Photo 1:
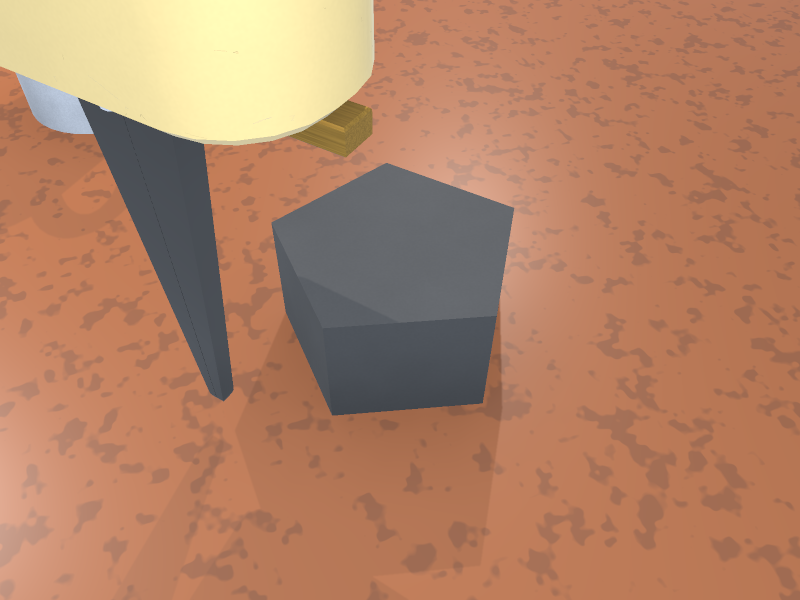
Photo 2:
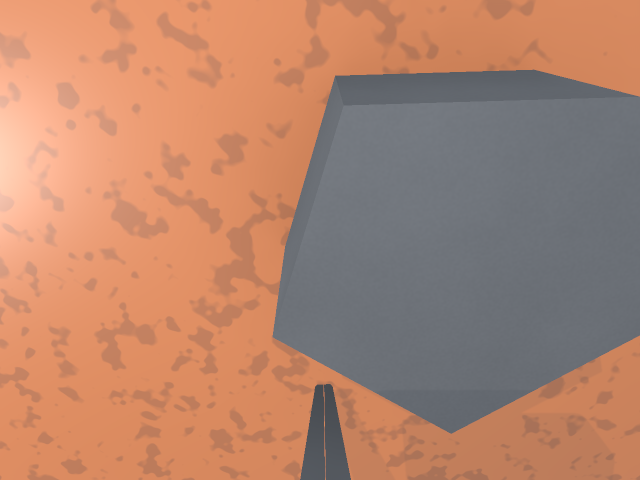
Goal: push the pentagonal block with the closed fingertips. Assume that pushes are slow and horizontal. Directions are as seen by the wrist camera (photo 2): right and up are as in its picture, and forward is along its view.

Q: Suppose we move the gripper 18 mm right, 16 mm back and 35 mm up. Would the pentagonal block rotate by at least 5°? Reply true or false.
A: false

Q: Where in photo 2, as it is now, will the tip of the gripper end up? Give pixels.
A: [386, 284]

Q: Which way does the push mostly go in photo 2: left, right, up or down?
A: up
